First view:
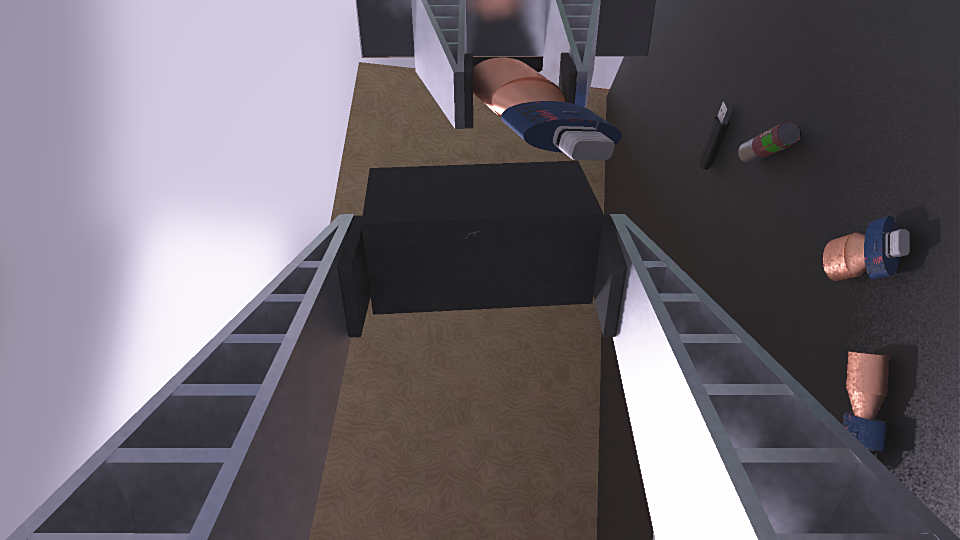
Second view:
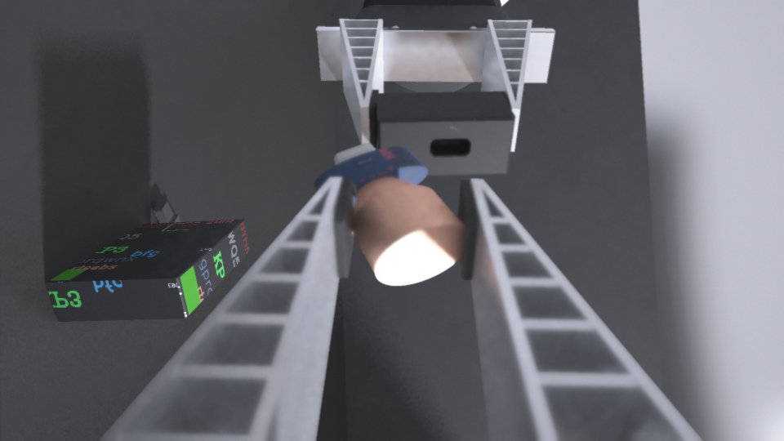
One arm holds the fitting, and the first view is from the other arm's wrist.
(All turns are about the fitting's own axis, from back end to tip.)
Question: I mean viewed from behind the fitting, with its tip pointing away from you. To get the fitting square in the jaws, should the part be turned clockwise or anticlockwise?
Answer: clockwise
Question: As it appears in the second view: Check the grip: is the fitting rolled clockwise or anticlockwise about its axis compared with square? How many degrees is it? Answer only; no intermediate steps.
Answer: 11° anticlockwise
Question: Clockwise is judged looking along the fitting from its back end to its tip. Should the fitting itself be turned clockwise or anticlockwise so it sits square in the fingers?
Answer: clockwise
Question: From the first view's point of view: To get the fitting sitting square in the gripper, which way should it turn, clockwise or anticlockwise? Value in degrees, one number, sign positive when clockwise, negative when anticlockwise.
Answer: -11
